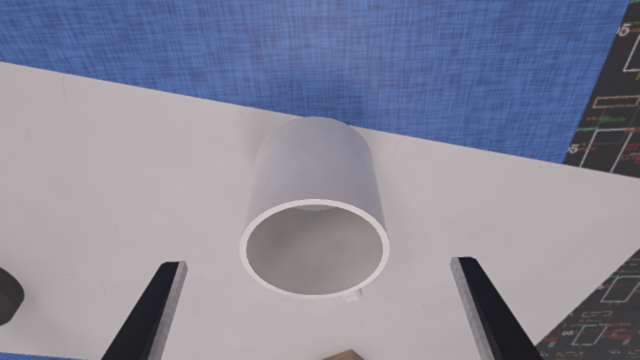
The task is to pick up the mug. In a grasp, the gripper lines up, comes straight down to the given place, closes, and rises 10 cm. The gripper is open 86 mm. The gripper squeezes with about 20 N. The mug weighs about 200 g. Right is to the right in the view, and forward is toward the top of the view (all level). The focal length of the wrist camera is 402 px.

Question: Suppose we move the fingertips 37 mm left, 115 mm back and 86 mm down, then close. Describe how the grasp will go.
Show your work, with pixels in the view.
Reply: Open fingertips: [199, 273] and [327, 271]
Their height above the table: 52 mm
Way in: a finger hits the mug at [338, 287].
Answer: A finger hits the mug on the way in.
